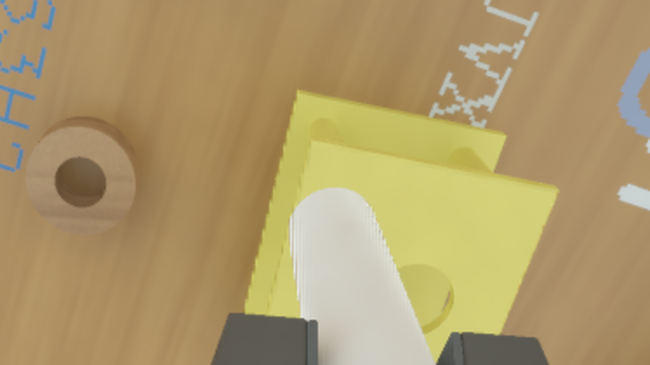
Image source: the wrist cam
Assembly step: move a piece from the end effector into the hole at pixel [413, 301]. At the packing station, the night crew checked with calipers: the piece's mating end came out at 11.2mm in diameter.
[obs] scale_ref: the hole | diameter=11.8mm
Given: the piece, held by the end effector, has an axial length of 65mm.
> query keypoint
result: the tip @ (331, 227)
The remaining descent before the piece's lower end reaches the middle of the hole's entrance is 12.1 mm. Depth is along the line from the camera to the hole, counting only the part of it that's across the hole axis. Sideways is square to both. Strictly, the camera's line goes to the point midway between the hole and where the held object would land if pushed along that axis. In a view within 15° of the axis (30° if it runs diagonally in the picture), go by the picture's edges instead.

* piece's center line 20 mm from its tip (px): (348, 290)
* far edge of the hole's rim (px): (424, 334)
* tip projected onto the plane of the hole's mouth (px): (323, 197)
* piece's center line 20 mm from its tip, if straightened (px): (348, 291)
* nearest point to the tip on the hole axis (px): (428, 338)

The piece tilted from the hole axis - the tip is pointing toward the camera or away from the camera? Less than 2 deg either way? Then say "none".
none

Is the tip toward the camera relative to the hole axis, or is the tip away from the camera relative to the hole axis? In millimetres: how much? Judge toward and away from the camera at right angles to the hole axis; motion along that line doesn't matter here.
20.2 mm toward

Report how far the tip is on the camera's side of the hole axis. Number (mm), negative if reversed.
20.2
